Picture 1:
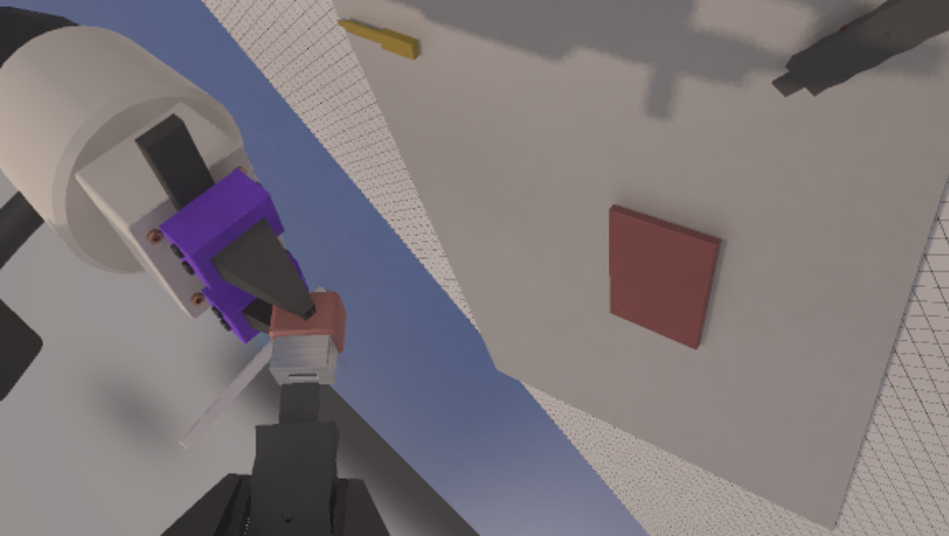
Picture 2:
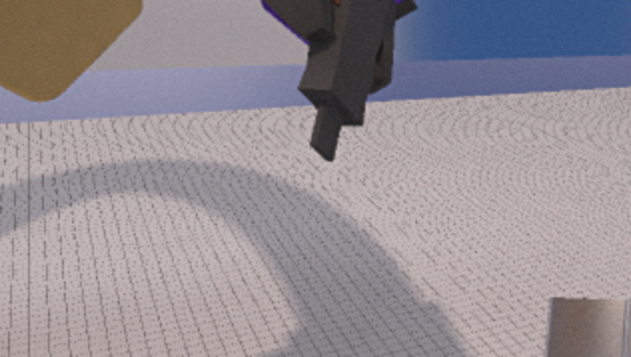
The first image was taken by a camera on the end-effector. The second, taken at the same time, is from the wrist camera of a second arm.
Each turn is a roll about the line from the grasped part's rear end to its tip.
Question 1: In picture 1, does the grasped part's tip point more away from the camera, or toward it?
away
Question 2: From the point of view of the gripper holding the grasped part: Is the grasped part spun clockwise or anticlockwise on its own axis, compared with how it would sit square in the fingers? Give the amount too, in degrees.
anticlockwise, 8 degrees
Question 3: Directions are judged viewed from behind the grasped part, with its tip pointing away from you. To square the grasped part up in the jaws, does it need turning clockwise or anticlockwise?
clockwise
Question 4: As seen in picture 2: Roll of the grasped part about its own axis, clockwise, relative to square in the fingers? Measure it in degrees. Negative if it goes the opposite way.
+8
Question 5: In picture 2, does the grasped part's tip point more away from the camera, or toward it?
toward
